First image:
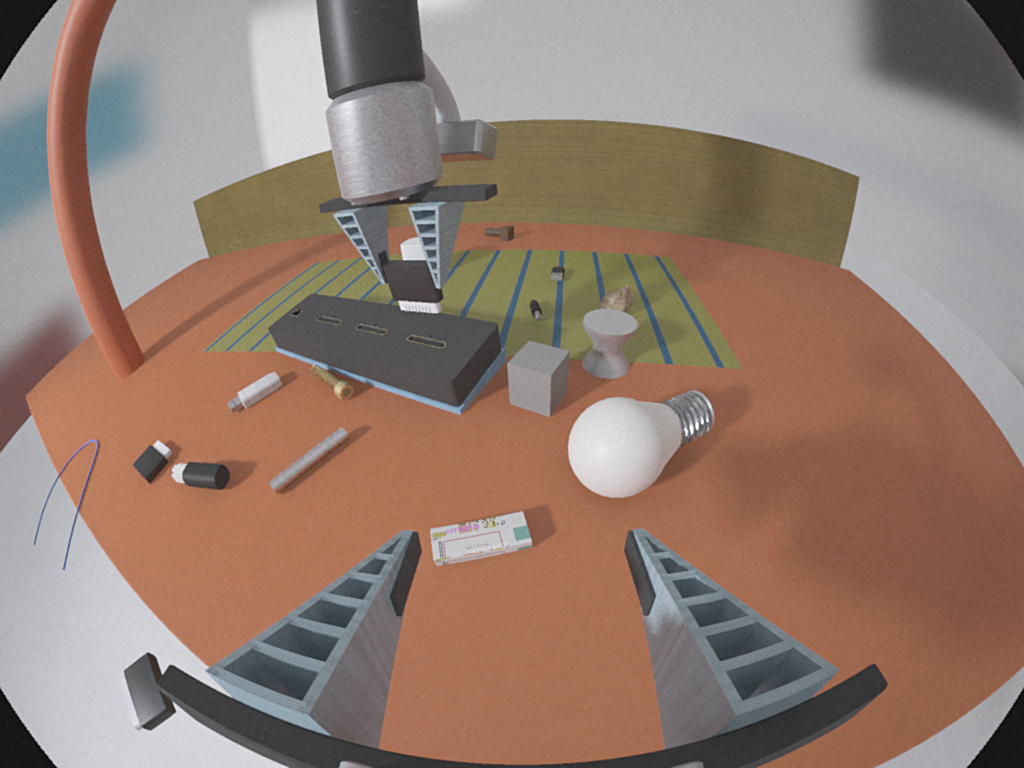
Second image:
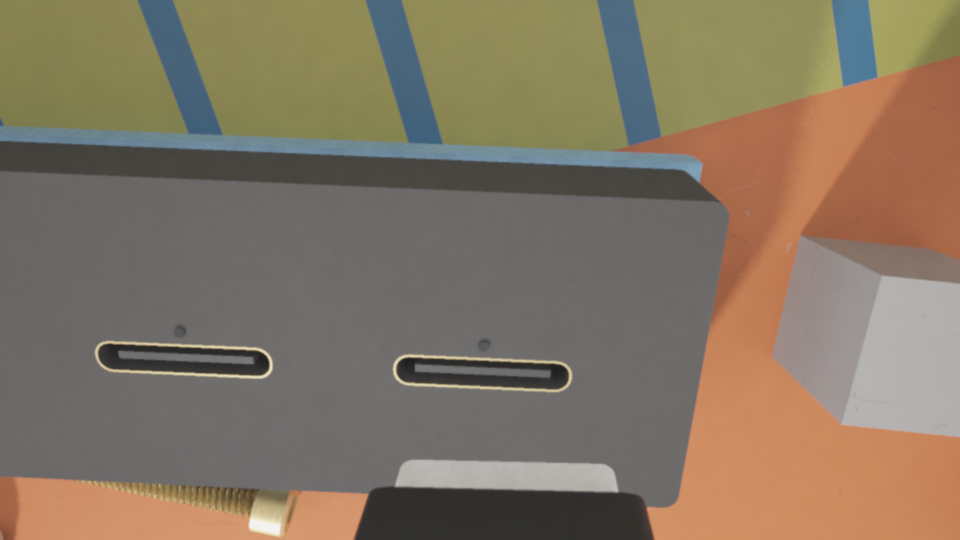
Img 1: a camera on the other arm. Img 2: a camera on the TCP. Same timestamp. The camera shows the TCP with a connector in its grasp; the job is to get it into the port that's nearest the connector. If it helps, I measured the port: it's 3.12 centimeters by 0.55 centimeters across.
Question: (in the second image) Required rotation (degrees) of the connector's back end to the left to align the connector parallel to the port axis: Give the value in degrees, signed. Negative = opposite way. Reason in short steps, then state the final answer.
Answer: Leading end at (506, 475)
10 mm back along its center line: (504, 524)
If it were straight, that would be at (507, 525)
The difference has a component of 2.7 px to the left
At about 7.76 px/mm, that's 2.7 / 7.76 = 0.3 mm
Its back end leans asin(0.3 / 10) = 2° that way, so its leading end points to the right
Answer: -2
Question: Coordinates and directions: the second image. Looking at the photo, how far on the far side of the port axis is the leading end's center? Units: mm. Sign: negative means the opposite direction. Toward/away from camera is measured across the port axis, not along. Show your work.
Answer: The second image: leading end at (506, 475), port at (482, 373)
The first image: leading end at (420, 309), port at (426, 341)
Let g be the gap along the axis, d the offset away from the second image's camera, and s the offset to the right in the second image
s ≈ 4.0 mm
In the second image it looks 14.2 mm out along the axis: 0.51 g + 0.86 d - 0.03 s = 14.2
In the first image it looks 20.1 mm out along the axis: 0.83 g - 0.41 d - 0.39 s = 20.1
Solving: g = 26.5 mm, d = 0.9 mm
Answer: 0.9
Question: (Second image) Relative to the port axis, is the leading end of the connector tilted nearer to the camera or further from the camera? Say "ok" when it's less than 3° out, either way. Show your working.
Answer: Leading end at (506, 475)
10 mm back along its center line: (504, 524)
If it were straight, that would be at (507, 525)
The difference has a component of 1.5 px nearer to the camera
At about 6.12 px/mm, that's 1.5 / 6.12 = 0.2 mm
Its back end leans asin(0.2 / 10) = 1° that way, so its leading end points further from the camera
Answer: ok
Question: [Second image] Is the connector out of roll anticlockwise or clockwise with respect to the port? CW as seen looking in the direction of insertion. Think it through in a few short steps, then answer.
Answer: Across its leading end, its midline runs from (401, 472) to (613, 477)
Matched to the port, that would run from (401, 467) to (612, 482)
So it's rolled about 3° anticlockwise
Answer: Anticlockwise
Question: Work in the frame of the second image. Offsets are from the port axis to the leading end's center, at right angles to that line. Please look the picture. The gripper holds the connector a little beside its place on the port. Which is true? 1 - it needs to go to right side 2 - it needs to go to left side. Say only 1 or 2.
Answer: 2
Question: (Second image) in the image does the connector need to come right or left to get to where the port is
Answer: left
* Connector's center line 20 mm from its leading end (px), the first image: (412, 281)
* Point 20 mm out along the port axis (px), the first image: (419, 316)
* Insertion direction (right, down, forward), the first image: [0.09, 0.72, 0.69]
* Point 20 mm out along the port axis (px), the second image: (479, 440)
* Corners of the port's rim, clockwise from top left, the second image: (396, 355), (569, 363), (567, 390), (396, 382)
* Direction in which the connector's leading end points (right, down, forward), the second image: [0.06, -0.35, 0.94]
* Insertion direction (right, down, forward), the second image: [0.03, -0.37, 0.93]
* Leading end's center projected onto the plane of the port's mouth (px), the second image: (504, 378)
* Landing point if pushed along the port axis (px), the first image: (430, 343)
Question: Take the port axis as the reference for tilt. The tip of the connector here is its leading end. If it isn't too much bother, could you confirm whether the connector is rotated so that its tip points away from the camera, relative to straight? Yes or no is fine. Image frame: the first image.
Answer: No
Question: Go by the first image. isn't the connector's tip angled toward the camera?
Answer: yes
